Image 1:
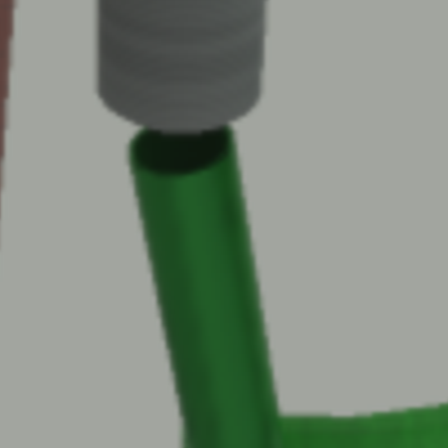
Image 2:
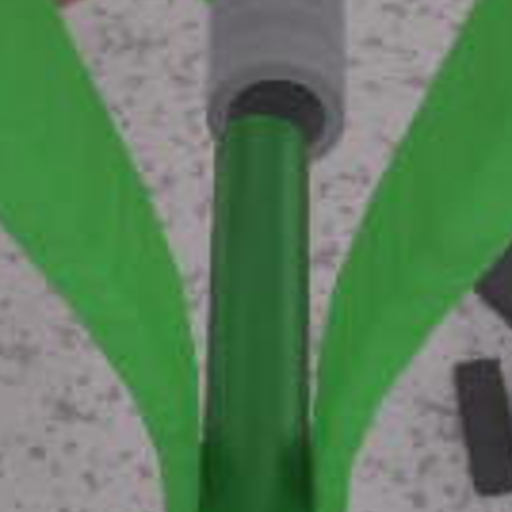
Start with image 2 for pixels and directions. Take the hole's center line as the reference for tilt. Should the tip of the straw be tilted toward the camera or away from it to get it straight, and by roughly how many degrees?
Toward the camera, 10°

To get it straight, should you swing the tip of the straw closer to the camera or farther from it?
closer

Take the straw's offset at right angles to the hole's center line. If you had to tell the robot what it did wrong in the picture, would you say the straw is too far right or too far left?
I'd say it's too far left.

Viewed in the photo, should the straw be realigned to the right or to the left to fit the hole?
Right

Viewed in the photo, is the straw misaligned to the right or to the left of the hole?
Left
